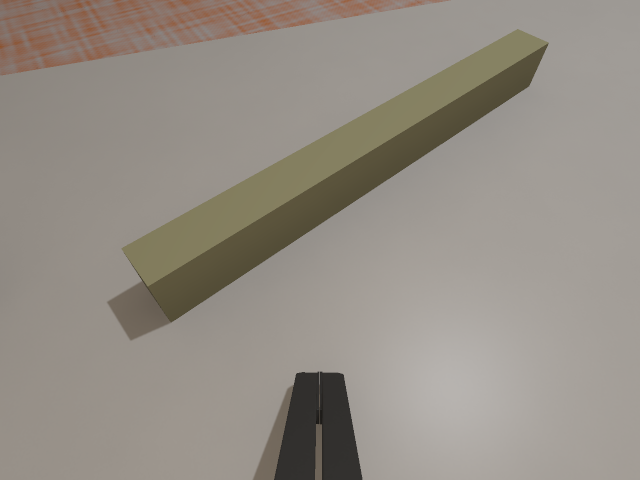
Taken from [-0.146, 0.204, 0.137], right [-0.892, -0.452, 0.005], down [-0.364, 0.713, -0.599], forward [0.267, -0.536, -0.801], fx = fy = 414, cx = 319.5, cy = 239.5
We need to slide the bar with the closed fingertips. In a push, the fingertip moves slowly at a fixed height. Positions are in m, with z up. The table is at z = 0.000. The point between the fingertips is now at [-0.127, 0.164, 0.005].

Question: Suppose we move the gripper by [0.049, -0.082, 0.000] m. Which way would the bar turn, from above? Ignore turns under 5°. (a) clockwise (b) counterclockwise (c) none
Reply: a

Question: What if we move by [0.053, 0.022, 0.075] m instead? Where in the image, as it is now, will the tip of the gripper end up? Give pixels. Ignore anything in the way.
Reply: [10, 217]

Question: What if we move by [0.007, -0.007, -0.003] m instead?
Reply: [311, 353]

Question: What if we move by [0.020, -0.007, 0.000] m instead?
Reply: [277, 333]

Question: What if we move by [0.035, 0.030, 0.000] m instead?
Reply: [171, 413]
